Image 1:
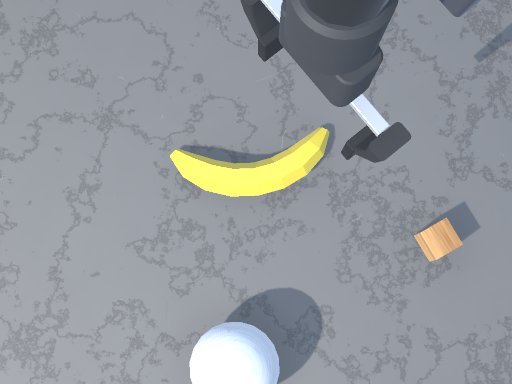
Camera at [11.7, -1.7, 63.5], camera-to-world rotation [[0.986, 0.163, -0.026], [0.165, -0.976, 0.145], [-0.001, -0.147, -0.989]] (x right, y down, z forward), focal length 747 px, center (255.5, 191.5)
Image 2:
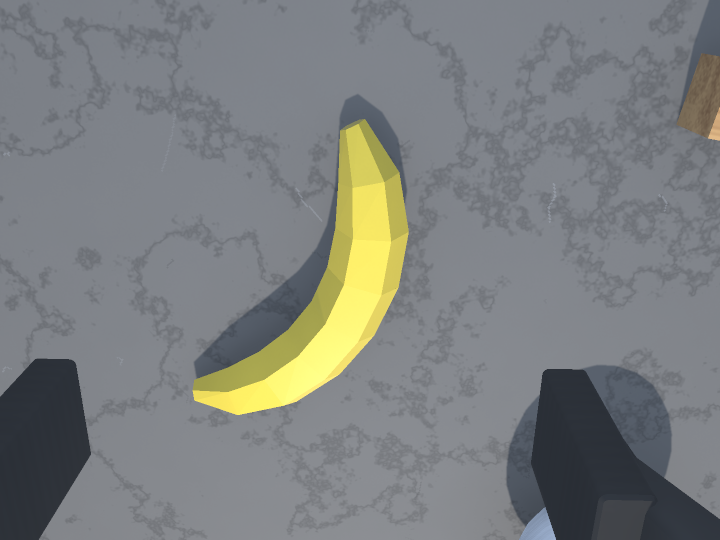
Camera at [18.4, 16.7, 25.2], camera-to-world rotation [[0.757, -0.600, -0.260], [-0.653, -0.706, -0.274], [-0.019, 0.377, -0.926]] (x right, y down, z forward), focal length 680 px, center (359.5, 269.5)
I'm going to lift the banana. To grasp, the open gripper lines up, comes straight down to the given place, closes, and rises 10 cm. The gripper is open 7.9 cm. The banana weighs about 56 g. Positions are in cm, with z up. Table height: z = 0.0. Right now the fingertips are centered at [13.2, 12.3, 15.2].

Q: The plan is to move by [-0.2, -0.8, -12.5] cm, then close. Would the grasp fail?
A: Yes.

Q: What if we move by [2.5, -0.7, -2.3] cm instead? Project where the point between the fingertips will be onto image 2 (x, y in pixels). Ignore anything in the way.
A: [435, 300]

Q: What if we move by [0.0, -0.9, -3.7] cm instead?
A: [350, 346]

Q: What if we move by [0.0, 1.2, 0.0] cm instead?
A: [261, 367]
